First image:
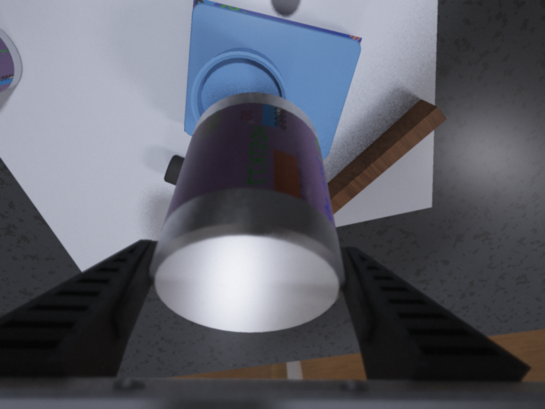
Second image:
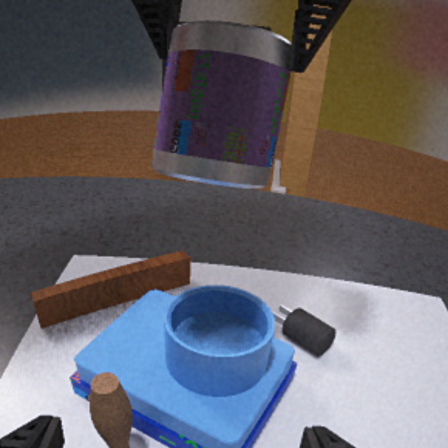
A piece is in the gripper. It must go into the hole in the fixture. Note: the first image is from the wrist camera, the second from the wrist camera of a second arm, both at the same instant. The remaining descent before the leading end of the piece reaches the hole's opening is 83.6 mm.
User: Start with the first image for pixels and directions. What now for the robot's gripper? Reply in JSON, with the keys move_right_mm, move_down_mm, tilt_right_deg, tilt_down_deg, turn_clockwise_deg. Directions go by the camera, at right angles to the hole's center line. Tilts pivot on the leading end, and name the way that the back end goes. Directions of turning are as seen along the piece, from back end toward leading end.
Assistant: {"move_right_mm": -11.4, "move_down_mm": -1.0, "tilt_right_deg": 2, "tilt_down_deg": -15, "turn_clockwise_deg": 0}
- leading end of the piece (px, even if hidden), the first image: (256, 150)
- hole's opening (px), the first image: (240, 105)
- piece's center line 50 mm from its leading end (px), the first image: (251, 238)
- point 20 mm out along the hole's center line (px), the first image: (238, 112)
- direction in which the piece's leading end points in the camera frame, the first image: [0.00, -0.71, 0.71]
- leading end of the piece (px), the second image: (209, 177)
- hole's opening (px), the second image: (219, 317)
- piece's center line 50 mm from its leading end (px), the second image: (227, 76)
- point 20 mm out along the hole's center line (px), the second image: (222, 289)
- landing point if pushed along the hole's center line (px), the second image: (202, 311)
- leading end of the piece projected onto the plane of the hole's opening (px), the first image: (257, 106)
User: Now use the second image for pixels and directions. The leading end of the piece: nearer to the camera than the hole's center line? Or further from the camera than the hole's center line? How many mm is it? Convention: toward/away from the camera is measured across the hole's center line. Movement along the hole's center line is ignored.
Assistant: further, 4 mm
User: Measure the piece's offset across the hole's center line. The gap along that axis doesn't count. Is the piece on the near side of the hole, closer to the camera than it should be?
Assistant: No
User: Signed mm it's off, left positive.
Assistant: 11 mm
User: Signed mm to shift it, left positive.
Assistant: -11 mm
